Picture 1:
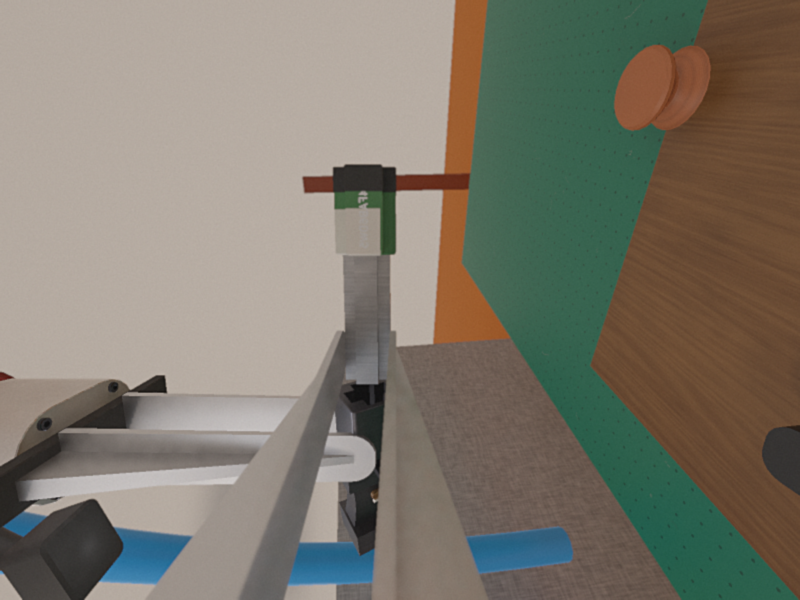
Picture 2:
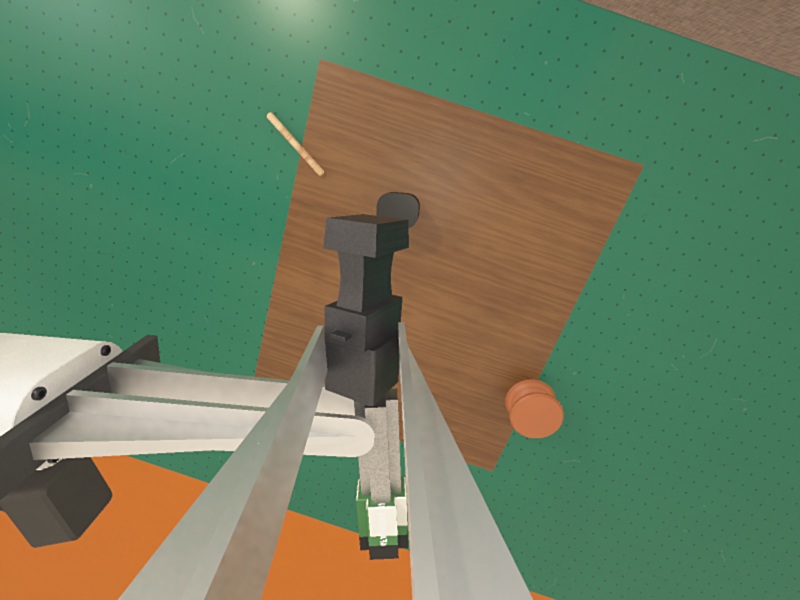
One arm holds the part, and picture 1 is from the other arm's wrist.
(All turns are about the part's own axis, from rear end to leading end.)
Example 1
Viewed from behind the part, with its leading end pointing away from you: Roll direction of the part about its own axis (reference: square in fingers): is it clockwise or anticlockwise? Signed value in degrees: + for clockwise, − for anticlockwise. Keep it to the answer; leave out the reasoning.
29

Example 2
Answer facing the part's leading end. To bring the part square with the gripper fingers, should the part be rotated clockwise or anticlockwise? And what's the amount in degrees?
Clockwise, 29 deg

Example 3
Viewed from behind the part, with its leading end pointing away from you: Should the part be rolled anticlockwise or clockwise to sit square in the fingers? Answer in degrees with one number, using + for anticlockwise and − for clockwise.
29

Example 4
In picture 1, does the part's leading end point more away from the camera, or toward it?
Toward
